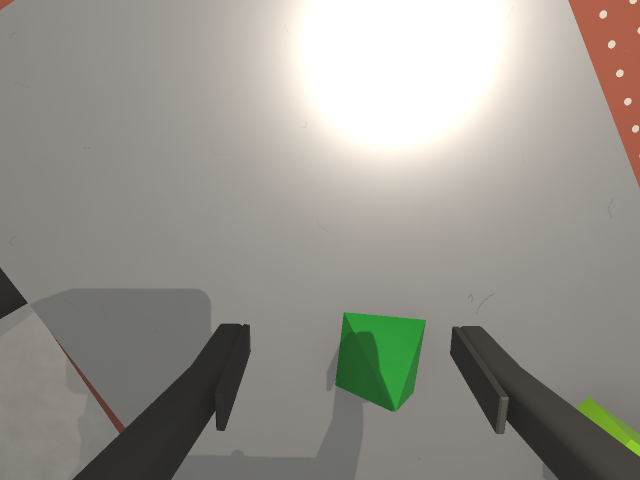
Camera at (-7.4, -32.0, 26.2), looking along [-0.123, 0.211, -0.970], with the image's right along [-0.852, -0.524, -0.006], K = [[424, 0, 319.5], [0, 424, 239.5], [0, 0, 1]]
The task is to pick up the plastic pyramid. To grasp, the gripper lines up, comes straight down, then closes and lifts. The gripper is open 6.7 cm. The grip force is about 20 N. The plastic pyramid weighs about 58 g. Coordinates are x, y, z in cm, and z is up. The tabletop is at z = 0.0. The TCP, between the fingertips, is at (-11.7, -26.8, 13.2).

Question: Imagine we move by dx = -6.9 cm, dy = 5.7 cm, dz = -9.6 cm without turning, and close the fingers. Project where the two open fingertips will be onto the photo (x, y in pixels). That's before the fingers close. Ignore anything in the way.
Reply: (329, 391) and (440, 392)

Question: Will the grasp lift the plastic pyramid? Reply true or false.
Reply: true

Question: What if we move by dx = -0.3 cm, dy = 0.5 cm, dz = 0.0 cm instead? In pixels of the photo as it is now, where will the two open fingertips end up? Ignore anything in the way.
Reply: (252, 353) and (450, 355)

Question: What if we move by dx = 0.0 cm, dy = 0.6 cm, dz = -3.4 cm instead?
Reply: (256, 311) and (417, 312)

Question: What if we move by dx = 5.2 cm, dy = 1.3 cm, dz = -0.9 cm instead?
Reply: (106, 281) and (299, 283)

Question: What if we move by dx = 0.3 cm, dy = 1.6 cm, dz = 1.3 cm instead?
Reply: (211, 392) and (426, 394)

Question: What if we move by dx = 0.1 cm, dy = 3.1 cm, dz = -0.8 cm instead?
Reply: (209, 391) and (392, 393)

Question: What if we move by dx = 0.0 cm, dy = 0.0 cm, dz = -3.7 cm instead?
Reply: (265, 296) and (424, 298)

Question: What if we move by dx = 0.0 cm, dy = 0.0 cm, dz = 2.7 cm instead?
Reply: (234, 384) and (479, 386)
